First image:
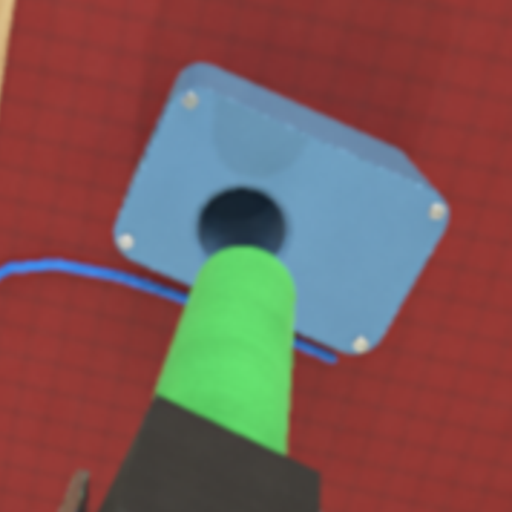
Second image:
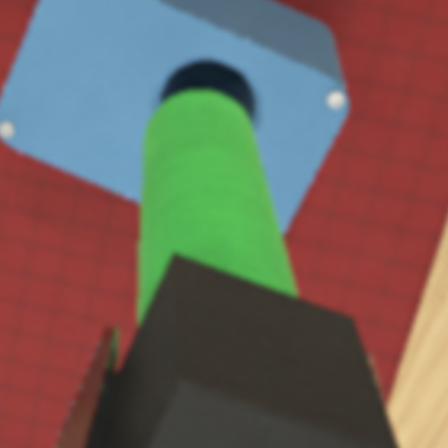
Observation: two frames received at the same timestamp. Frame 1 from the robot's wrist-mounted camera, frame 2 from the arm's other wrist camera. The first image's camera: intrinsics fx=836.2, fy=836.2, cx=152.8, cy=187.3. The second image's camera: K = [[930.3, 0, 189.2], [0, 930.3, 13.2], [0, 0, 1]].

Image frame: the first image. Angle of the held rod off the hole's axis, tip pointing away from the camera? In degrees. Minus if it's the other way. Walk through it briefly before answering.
Tip at (244, 294)
50 mm back along its center line: (225, 384)
If it were straight, that would be at (250, 383)
The difference has a component of 0.6 px farther from the camera
At about 3.96 px/mm, that's 0.6 / 3.96 = 0.2 mm
Its rear end leans asin(0.2 / 50) = 0° that way
So: 0

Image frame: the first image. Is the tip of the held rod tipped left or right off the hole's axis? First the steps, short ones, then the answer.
Tip at (244, 294)
50 mm back along its center line: (225, 384)
If it were straight, that would be at (250, 383)
The difference has a component of 25.0 px left
At about 4.42 px/mm, that's 25.0 / 4.42 = 5.7 mm
Its rear end leans asin(5.7 / 50) = 7° that way, so its tip points right
So: right

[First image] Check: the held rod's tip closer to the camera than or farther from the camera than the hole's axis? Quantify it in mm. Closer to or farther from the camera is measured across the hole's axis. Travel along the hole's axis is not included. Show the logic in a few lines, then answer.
The first image: tip at (244, 294), hole at (241, 231)
The second image: tip at (198, 143), hole at (207, 107)
Let g be the gap along the axis, d the offset away from the first image's camera, and s the offset to the right in the first image
s ≈ -0.6 mm
In the first image it looks 17.8 mm out along the axis: 0.33 g + 0.94 d = 17.8
In the second image it looks 9.3 mm out along the axis: 0.38 g - 0.9 d + 0.22 s = 9.3
Solving: g = 38.0 mm, d = 5.6 mm
So: farther, 5.6 mm
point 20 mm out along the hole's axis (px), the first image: (243, 253)
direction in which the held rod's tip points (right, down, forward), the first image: [0.19, -0.29, 0.94]
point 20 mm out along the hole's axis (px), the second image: (203, 134)
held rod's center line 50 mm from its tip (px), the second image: (210, 239)
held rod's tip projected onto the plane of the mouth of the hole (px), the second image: (207, 90)
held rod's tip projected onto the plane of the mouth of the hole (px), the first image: (240, 247)

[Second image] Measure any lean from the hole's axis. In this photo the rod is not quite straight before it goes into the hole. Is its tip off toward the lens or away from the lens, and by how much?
Away from the lens, 2°

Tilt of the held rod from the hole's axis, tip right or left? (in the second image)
left
